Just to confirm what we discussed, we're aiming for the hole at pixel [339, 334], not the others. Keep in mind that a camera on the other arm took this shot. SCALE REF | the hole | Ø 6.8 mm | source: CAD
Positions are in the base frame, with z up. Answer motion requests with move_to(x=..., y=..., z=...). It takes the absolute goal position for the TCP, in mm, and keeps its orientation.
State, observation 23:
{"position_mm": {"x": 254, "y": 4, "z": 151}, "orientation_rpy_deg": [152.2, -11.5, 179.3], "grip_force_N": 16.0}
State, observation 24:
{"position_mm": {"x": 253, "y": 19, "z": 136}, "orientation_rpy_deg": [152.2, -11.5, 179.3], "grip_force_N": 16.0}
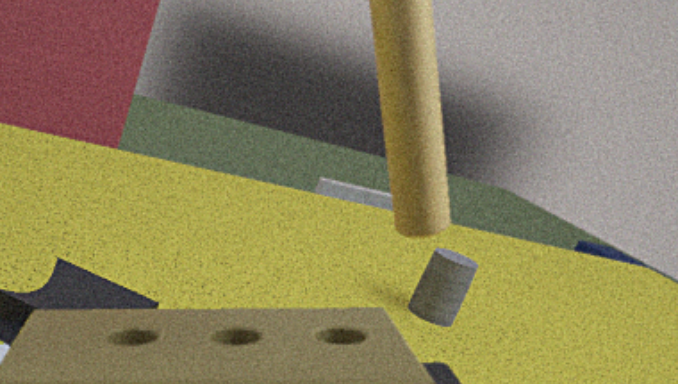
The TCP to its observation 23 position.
move_to(x=254, y=4, z=151)

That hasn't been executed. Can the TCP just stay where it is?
move_to(x=253, y=19, z=136)
